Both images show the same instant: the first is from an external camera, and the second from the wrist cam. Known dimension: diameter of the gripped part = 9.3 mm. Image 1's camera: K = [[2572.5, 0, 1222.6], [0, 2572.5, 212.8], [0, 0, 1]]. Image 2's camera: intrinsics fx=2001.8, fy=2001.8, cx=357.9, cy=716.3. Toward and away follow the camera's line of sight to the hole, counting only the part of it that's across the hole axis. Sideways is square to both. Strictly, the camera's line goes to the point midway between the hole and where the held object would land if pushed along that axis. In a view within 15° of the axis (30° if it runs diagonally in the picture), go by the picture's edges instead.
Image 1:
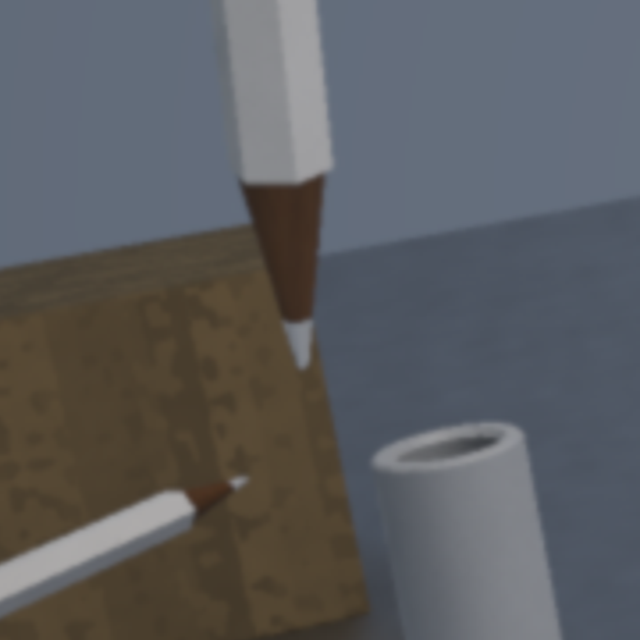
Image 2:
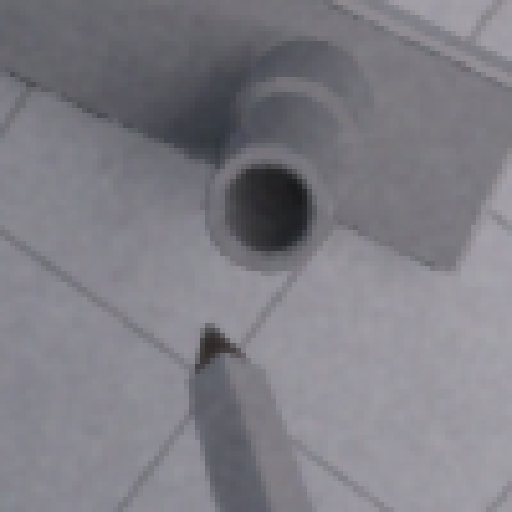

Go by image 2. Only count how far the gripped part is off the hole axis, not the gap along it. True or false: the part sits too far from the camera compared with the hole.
True
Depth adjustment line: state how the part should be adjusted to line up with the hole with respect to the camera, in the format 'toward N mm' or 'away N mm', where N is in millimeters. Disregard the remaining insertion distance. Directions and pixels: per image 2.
toward 11.9 mm
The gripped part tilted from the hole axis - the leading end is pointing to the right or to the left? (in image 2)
Left
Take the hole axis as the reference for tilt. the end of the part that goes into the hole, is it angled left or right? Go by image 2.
left
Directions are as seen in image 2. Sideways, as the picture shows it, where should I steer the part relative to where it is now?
Further right
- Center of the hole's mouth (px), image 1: (447, 444)
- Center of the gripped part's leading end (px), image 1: (302, 366)
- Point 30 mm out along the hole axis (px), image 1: (391, 150)
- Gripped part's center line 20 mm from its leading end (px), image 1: (281, 172)
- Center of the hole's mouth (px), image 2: (266, 210)
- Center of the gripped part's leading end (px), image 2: (208, 325)
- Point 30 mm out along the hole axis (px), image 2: (239, 278)
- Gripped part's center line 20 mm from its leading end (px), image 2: (228, 392)
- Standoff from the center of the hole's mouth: 11.0 mm
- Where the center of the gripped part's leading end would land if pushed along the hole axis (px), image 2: (219, 298)
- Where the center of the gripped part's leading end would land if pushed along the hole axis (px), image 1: (324, 474)
